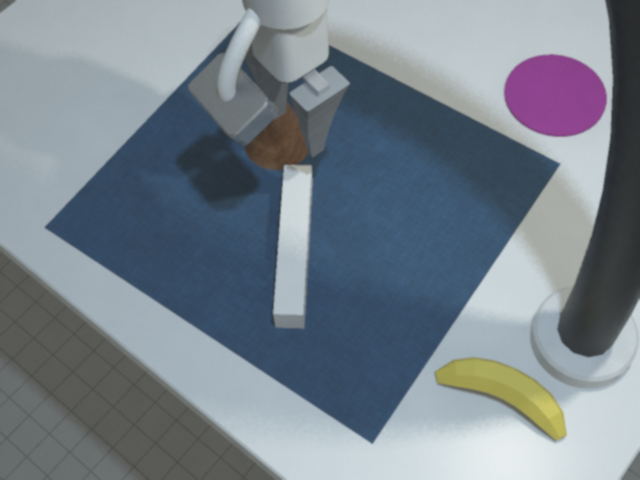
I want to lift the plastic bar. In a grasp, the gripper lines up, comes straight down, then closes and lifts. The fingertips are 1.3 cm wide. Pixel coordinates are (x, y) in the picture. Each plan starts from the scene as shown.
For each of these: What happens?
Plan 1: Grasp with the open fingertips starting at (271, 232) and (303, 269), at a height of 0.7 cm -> A finger hits the plastic bar on the way in.
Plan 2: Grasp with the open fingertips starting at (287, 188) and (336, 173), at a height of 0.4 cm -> A finger hits the plastic bar on the way in.
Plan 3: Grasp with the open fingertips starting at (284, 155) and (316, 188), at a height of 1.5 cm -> A finger hits the cone on the way in.
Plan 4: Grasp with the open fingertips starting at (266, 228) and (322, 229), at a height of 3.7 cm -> The fingers miss it, and close on air.
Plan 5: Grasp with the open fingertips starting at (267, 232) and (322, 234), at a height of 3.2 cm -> The fingers miss it, and close on air.
